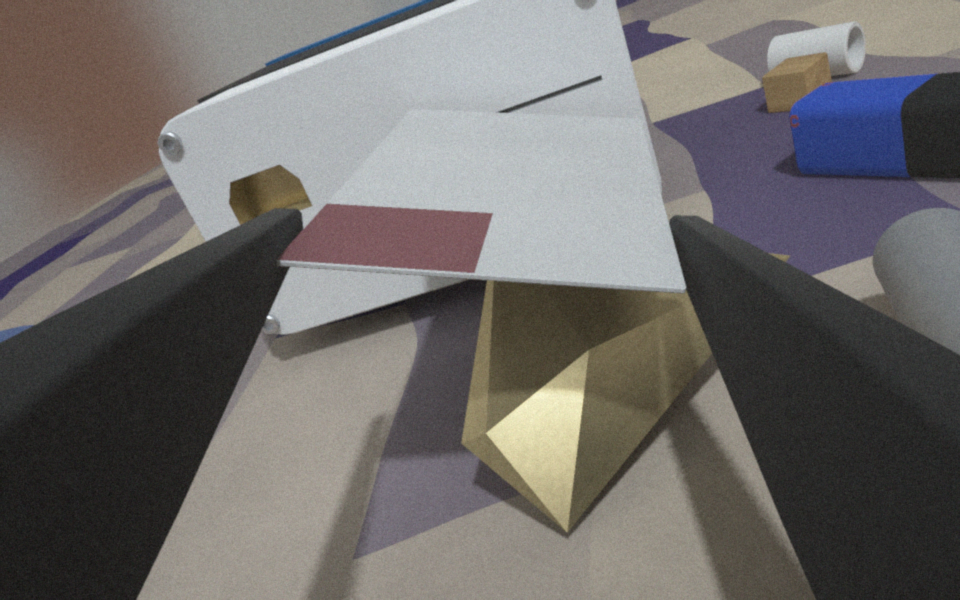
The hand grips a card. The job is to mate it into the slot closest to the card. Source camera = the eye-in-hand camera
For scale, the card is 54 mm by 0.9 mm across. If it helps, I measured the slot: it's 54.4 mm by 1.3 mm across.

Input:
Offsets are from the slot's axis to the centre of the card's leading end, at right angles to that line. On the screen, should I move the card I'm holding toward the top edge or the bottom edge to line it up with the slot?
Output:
bottom

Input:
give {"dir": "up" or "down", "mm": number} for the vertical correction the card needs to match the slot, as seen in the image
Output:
{"dir": "down", "mm": 1.4}

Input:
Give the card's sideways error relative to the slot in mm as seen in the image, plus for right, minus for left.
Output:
+7.2 mm

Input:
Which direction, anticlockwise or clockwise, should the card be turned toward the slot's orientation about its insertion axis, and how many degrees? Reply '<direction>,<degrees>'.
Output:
anticlockwise,21

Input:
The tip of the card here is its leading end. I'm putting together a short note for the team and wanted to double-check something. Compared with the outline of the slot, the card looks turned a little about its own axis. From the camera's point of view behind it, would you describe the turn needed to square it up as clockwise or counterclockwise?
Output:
Counterclockwise

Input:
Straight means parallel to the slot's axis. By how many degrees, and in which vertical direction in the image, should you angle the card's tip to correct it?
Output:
2° down

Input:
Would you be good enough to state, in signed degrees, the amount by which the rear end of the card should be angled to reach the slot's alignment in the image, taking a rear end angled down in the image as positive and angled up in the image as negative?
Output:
-2°

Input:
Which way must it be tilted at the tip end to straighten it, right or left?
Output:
left

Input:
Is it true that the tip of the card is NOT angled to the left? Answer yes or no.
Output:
yes
